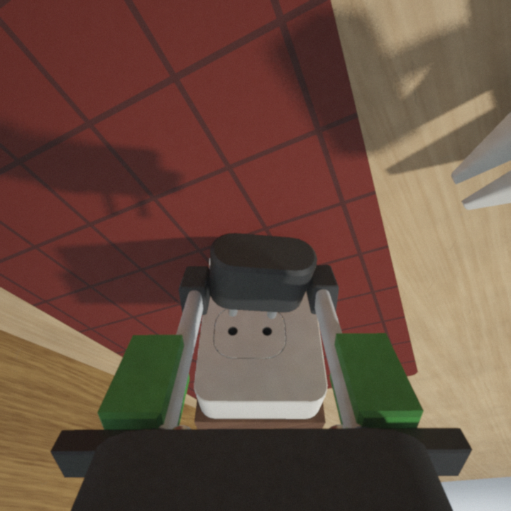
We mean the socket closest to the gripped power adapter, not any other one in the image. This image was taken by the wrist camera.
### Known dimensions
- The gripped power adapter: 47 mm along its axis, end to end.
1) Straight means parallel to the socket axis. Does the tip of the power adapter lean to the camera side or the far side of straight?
It leans to the far side, by 2°.

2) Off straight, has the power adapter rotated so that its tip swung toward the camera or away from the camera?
Away from the camera

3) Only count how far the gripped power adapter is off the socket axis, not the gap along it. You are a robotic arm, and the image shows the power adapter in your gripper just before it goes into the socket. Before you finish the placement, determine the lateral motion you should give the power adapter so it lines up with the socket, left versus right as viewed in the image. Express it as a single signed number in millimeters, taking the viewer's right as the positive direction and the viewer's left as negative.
-1.1 mm

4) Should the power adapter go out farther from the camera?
Yes

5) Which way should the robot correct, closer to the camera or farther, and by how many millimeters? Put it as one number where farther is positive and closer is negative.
+4.3 mm

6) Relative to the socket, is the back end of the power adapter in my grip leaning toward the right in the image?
Yes

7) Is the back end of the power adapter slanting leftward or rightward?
It slants rightward.

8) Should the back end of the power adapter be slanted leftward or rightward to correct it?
It should be slanted leftward.
